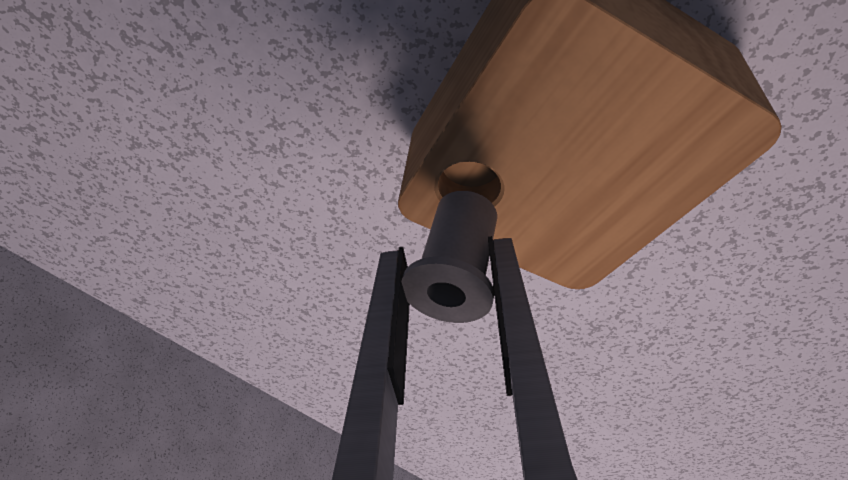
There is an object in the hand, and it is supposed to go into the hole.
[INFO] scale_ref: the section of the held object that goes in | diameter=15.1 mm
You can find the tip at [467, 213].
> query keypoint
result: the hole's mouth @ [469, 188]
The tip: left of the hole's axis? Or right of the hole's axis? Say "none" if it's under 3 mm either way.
none
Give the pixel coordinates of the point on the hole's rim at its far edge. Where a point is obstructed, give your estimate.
[467, 211]
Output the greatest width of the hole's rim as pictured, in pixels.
63 px
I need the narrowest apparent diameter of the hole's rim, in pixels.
47 px
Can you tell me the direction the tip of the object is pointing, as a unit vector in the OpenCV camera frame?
[0.22, -0.72, 0.66]
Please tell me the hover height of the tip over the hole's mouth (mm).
9 mm
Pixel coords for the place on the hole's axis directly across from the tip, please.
[467, 213]
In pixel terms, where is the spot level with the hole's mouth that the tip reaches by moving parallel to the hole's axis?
[469, 189]
